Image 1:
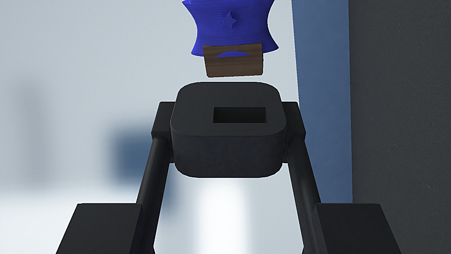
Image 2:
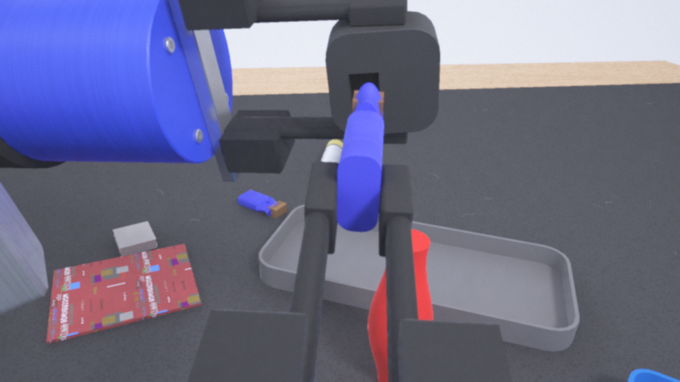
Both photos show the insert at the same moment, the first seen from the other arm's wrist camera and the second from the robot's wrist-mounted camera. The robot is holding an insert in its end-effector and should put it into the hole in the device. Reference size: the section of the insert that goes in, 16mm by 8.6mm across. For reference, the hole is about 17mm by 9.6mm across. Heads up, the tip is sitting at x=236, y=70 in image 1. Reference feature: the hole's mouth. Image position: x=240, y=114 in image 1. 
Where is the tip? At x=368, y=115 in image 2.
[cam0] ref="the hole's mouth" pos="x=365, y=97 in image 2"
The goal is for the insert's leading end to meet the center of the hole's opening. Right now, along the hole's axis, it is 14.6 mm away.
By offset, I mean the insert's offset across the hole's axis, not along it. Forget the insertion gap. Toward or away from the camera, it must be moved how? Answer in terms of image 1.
Toward the camera
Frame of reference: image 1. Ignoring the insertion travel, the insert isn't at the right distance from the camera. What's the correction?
Bring it closer to the camera.
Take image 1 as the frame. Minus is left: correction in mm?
1.6 mm
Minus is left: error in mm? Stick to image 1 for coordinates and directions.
-1.6 mm
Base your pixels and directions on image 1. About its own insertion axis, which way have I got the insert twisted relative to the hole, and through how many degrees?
Clockwise, through 6 degrees.
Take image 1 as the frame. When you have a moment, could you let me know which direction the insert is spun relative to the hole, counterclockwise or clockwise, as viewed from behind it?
Clockwise
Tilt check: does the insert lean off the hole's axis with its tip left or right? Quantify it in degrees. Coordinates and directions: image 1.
6° right
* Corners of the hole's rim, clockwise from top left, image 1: x=214, y=107, x=265, y=107, x=268, y=122, x=212, y=122
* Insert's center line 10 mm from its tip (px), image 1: x=232, y=37
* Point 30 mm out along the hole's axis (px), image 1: x=242, y=18
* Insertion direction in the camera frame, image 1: [0.00, 0.83, 0.56]
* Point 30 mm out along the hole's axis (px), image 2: x=363, y=147
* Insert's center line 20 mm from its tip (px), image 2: x=364, y=145
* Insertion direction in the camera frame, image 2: [0.05, -0.62, 0.78]
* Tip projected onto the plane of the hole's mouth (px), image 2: x=368, y=93
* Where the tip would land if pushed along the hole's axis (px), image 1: x=235, y=112
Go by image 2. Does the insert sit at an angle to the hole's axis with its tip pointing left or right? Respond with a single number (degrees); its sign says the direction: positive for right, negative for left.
2
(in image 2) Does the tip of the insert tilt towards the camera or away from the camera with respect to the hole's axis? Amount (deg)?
6° away
